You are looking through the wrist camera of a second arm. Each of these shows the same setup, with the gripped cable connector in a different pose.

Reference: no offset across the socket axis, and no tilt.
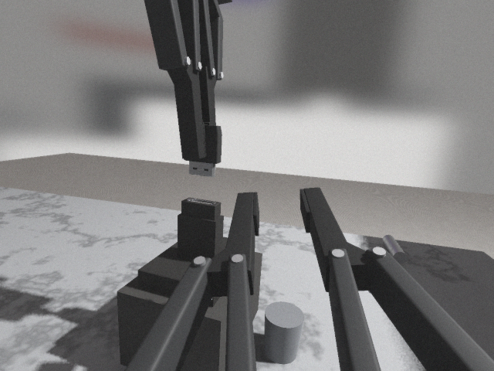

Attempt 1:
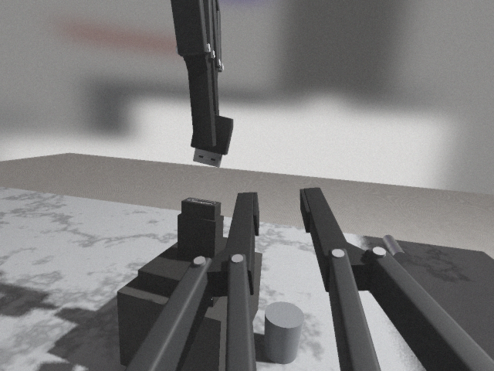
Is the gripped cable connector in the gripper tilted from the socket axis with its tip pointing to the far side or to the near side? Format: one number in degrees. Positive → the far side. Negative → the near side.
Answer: 3

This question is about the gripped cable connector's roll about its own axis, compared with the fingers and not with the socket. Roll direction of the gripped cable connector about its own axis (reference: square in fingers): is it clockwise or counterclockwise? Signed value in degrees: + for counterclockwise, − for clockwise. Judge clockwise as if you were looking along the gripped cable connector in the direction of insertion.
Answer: 0

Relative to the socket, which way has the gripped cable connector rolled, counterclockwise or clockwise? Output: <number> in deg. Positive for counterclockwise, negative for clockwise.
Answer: 14

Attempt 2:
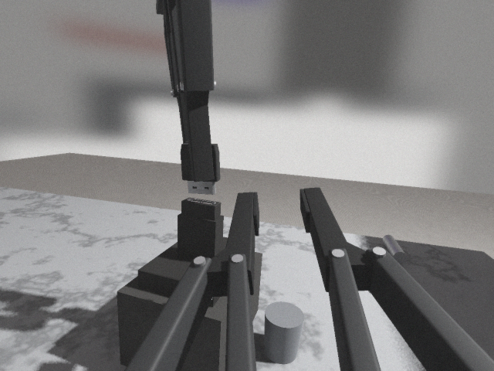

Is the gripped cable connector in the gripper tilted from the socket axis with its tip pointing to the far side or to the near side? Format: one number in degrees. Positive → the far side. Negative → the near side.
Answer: 3

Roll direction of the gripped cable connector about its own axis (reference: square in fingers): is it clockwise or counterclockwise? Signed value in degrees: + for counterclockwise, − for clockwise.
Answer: -30

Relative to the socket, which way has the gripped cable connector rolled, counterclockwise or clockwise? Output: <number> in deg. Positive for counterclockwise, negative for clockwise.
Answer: 8

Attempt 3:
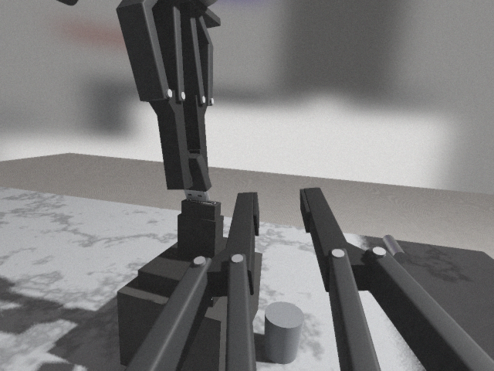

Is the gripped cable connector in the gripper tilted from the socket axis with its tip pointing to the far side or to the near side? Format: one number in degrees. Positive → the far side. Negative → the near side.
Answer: 15

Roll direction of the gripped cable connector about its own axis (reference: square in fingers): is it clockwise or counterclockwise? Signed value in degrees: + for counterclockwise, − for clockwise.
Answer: -10

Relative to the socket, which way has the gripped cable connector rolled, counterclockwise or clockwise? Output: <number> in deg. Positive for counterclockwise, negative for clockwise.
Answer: -9

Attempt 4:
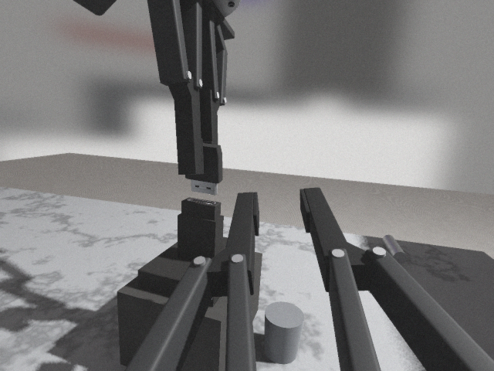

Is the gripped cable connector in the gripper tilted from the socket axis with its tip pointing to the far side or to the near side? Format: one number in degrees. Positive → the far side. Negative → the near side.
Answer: 10

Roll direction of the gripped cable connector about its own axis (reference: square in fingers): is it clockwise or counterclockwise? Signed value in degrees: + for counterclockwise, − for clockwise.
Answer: 1

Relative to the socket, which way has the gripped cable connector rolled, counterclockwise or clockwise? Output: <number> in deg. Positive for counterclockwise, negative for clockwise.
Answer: 0

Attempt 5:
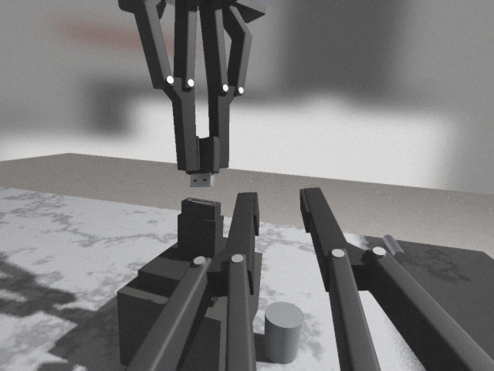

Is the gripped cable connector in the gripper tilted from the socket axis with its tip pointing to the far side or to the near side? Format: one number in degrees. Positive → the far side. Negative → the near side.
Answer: -20

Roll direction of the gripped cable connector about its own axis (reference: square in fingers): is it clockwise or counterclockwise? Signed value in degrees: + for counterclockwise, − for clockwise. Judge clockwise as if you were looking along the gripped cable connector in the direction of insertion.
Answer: 21

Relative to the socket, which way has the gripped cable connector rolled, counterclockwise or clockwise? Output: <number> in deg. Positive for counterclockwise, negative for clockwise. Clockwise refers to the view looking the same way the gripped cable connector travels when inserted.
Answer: -12

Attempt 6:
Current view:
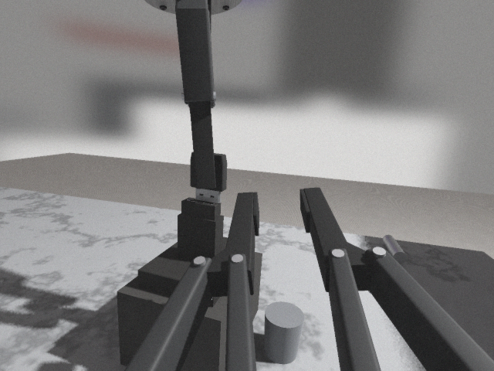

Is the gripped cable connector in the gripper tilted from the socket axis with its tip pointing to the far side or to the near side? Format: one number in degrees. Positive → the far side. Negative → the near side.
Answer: 3

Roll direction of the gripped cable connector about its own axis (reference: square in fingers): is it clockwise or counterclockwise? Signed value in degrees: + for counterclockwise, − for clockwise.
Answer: -27

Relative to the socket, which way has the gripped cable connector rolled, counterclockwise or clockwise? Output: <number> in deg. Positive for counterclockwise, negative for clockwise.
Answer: -2

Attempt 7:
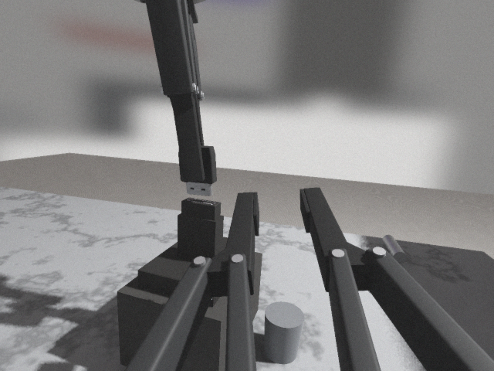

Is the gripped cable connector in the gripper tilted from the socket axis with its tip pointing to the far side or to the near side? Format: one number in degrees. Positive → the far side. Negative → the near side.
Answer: 4

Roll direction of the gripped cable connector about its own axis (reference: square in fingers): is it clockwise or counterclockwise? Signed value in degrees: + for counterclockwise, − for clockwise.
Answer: -22

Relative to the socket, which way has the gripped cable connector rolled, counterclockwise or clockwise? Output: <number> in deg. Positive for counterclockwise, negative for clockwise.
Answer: -1
